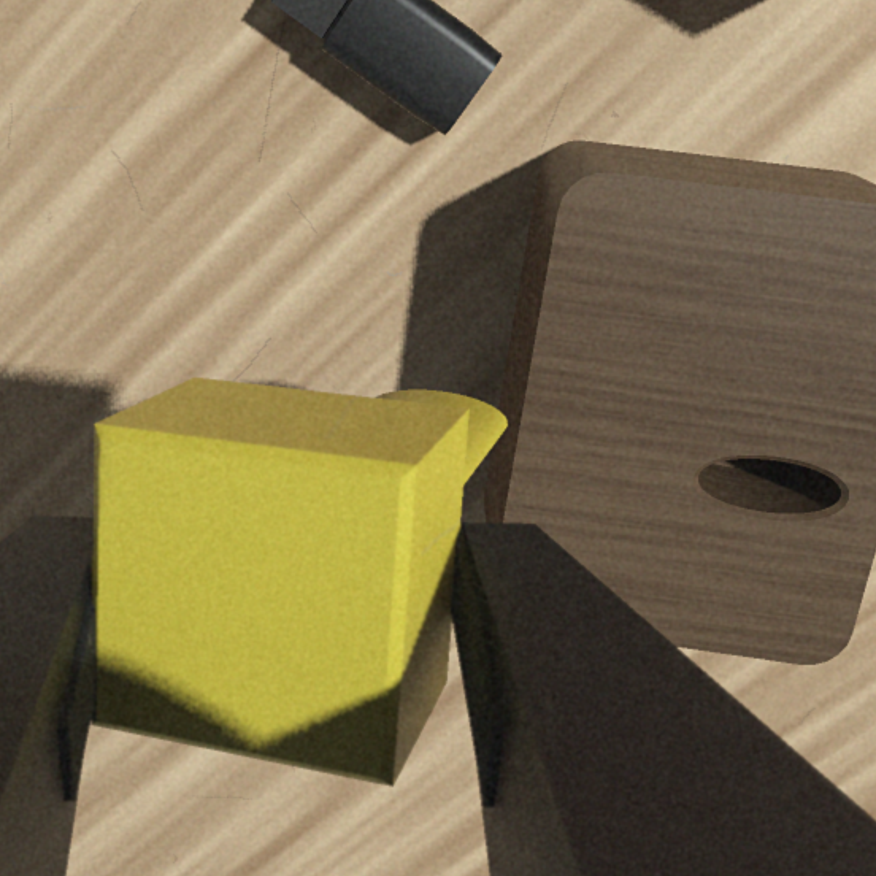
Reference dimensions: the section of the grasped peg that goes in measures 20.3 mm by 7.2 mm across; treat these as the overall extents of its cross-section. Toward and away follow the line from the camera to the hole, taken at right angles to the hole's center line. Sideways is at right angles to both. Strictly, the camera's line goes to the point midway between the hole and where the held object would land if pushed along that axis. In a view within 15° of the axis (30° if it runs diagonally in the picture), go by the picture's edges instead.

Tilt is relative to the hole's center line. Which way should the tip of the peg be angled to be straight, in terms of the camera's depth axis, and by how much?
Toward the camera, 10°
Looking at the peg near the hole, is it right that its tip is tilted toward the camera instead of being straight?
No
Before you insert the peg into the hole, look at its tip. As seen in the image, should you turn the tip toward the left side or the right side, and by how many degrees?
The left side, 9 degrees
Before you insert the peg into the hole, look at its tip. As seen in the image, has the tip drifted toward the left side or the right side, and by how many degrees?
The right side, 9 degrees
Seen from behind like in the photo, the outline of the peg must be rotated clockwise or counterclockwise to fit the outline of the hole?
clockwise
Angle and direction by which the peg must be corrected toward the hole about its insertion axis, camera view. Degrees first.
5° clockwise
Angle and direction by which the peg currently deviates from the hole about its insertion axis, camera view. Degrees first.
5° counterclockwise
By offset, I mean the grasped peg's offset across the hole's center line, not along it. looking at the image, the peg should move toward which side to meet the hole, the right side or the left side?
the right side
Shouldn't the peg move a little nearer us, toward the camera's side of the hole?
No
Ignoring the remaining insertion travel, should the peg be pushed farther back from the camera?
Yes.
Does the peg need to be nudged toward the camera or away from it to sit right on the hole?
Away from it
